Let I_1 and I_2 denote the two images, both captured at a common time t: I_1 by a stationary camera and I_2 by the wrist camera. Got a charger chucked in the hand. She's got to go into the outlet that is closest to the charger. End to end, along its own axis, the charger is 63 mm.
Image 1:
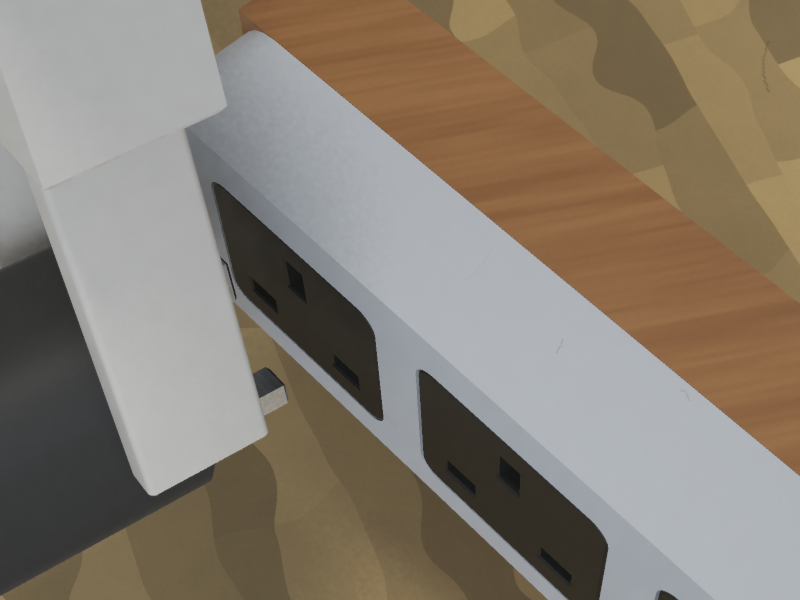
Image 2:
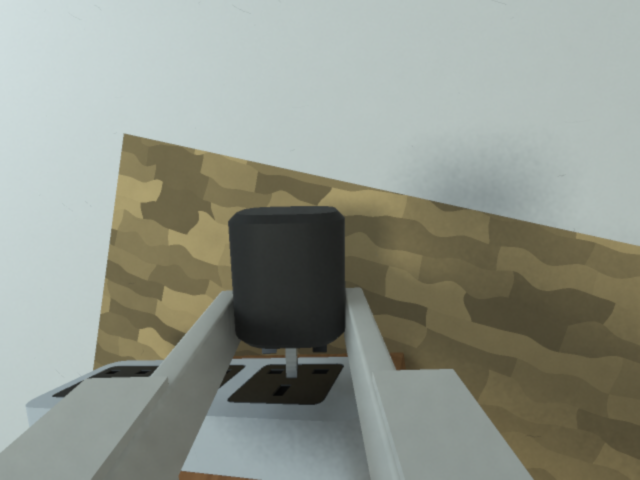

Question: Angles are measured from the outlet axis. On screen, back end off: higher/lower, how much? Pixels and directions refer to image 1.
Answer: Higher, 11°

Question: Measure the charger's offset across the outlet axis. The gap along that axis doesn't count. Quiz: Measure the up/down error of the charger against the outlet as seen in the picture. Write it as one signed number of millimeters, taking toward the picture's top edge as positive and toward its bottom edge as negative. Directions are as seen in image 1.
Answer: +5.7 mm
